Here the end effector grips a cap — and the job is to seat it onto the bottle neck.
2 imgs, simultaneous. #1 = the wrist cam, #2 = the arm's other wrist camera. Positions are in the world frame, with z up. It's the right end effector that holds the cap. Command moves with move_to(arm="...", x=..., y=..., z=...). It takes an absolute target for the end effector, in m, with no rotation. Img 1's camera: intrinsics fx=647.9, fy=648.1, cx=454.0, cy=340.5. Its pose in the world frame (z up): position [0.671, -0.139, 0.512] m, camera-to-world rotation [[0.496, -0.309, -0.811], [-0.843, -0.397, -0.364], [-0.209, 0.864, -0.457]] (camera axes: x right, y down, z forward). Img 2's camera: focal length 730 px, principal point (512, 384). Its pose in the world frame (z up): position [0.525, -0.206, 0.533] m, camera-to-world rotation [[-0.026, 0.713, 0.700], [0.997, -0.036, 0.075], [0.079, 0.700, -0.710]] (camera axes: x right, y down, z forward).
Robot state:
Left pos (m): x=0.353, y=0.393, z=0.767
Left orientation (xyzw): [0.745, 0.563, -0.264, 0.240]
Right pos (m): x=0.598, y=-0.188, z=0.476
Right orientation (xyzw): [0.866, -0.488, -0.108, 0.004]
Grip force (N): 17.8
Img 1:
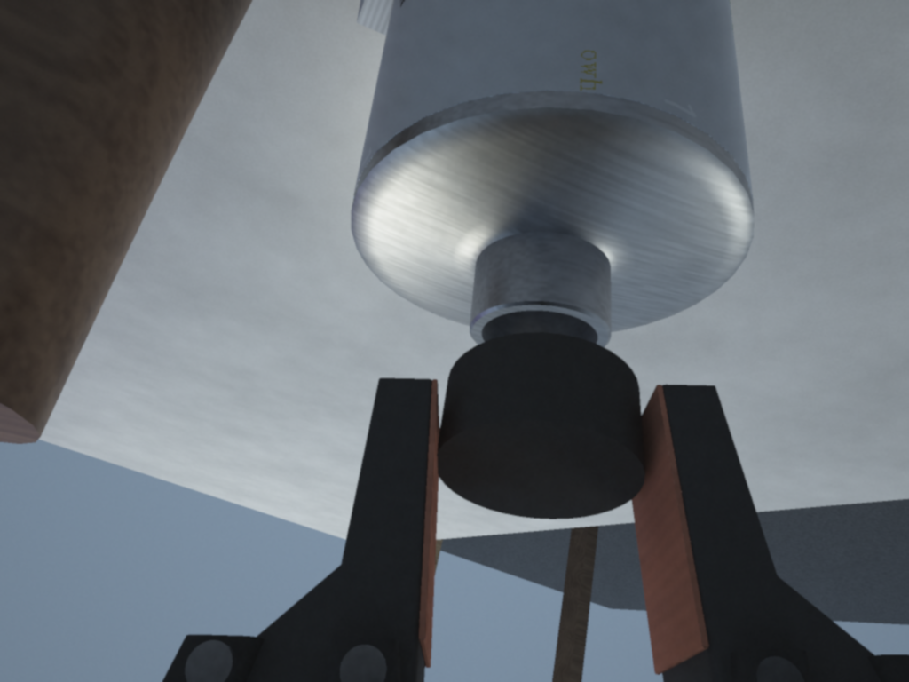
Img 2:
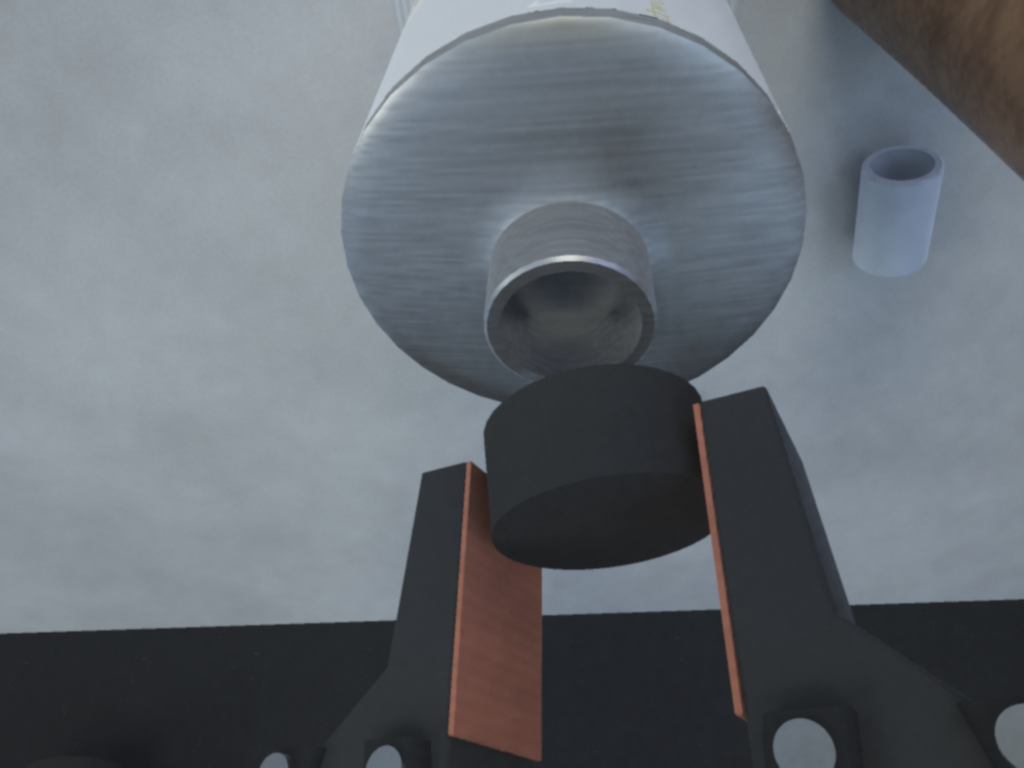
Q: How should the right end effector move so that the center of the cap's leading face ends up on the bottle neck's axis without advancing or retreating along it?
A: move_to(arm="right", x=0.592, y=-0.191, z=0.476)
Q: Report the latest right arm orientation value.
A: [0.866, -0.488, -0.108, 0.004]
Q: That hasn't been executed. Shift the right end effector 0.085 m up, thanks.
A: move_to(arm="right", x=0.598, y=-0.188, z=0.561)
